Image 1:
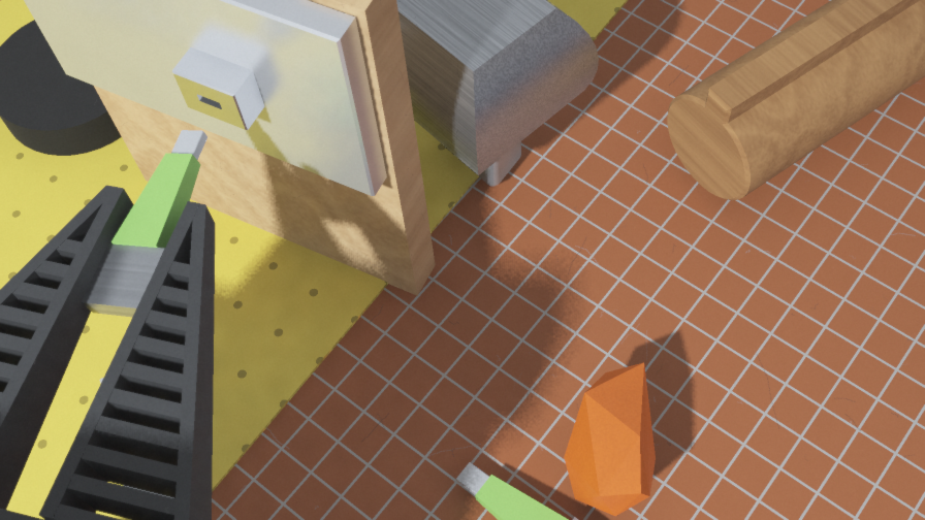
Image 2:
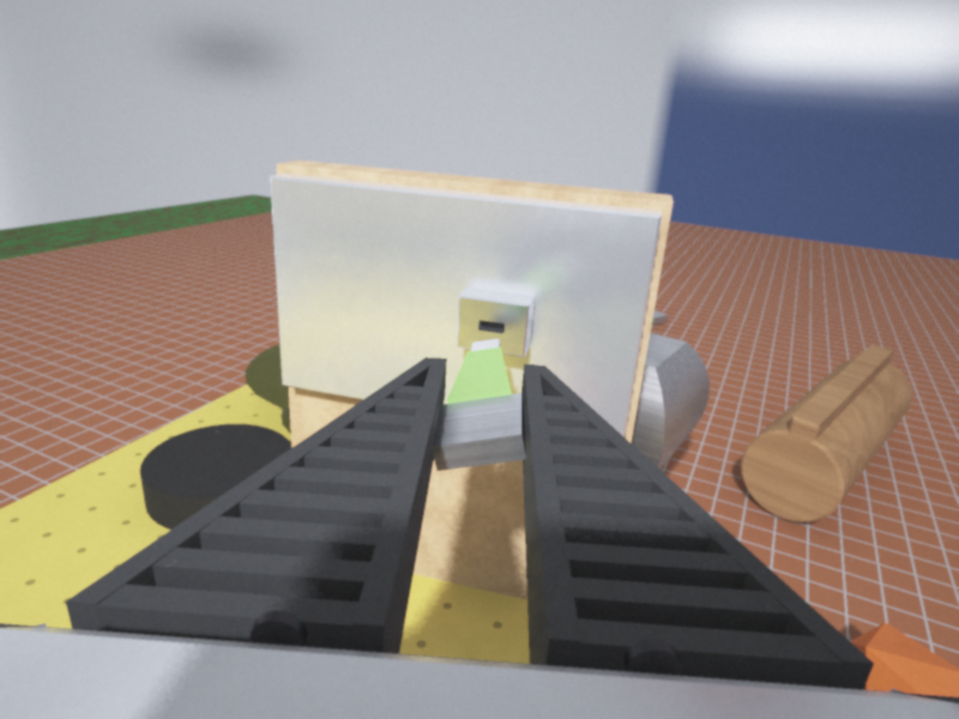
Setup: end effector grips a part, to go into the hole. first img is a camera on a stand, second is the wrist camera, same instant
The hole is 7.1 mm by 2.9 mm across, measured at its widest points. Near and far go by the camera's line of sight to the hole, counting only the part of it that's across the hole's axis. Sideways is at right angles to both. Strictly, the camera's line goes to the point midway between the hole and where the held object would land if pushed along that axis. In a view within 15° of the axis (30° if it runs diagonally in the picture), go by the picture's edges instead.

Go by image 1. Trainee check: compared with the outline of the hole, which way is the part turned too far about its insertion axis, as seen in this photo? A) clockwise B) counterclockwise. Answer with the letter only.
B

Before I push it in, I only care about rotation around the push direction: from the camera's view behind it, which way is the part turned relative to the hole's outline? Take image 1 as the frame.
Counterclockwise

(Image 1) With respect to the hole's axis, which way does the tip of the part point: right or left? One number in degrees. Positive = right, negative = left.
-10

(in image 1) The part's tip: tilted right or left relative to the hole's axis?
Left

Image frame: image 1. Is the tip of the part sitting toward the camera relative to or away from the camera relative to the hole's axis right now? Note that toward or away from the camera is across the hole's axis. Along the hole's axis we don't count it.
Away

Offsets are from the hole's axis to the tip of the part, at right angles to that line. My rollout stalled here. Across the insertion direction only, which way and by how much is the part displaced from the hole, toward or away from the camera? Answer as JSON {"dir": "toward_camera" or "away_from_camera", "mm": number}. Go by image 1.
{"dir": "away_from_camera", "mm": 1.0}

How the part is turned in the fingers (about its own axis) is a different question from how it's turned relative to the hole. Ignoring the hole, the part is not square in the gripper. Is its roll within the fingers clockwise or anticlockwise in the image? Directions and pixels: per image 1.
Anticlockwise
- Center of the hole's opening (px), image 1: (209, 102)
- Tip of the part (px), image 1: (194, 133)
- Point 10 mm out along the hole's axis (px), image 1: (188, 130)
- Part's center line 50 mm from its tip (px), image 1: (117, 305)
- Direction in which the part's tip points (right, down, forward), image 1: [0.25, -0.85, 0.46]
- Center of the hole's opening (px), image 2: (491, 326)
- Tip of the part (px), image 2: (486, 345)
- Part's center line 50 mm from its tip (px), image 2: (479, 449)
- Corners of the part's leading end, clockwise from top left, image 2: (472, 342), (498, 338), (500, 348), (474, 352)
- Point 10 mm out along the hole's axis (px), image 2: (482, 339)
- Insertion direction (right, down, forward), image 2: [0.24, -0.35, 0.90]
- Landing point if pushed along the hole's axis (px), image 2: (494, 333)
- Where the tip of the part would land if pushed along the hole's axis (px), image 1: (214, 107)

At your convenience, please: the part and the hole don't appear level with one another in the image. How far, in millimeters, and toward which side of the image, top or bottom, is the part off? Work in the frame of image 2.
Toward the bottom, 1.8 mm

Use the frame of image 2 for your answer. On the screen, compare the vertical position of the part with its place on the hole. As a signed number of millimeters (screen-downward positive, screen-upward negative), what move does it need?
-1.8 mm
